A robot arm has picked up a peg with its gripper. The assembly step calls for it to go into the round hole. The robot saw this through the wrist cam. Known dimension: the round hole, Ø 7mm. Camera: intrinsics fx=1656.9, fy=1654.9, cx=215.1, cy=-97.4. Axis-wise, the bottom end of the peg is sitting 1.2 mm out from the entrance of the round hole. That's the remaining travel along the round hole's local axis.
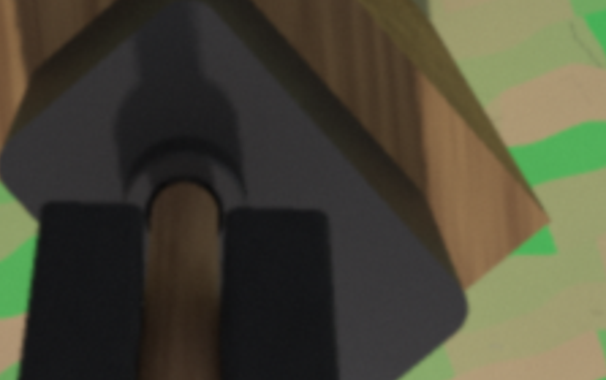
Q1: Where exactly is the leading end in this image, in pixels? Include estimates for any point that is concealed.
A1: [184, 212]
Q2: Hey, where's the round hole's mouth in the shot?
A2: [184, 214]
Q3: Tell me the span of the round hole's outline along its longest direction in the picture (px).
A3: 78
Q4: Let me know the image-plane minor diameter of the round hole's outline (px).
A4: 75
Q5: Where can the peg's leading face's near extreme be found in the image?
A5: [185, 187]
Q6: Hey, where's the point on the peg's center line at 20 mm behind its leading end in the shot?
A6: [181, 301]
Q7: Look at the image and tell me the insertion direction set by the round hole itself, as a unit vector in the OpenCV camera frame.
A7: [-0.01, -0.15, 0.99]
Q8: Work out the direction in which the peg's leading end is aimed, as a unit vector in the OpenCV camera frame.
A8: [-0.01, -0.15, 0.99]
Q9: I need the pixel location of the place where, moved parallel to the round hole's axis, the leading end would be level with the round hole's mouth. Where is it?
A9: [184, 208]
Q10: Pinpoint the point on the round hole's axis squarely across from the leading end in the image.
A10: [184, 219]
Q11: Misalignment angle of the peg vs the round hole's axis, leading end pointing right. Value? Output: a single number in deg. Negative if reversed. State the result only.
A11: 0
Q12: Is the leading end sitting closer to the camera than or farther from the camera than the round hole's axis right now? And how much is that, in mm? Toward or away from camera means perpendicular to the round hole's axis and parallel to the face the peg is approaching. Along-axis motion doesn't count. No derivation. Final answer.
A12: 0.6 mm closer
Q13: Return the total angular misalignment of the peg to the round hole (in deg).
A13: 0
